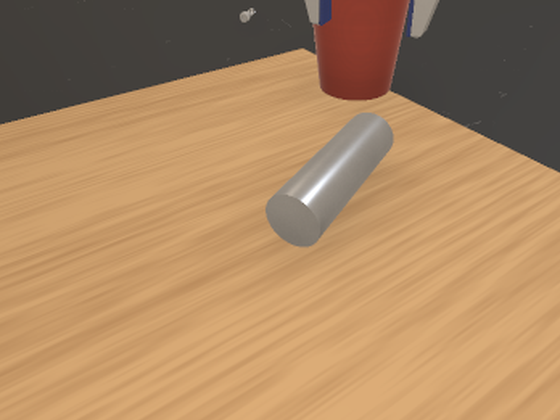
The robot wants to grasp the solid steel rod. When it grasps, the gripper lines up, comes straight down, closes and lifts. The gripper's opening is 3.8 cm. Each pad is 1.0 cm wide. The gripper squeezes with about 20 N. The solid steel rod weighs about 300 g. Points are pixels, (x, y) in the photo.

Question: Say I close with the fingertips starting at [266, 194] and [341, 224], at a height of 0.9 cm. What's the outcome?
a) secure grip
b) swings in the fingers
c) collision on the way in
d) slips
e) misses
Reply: a
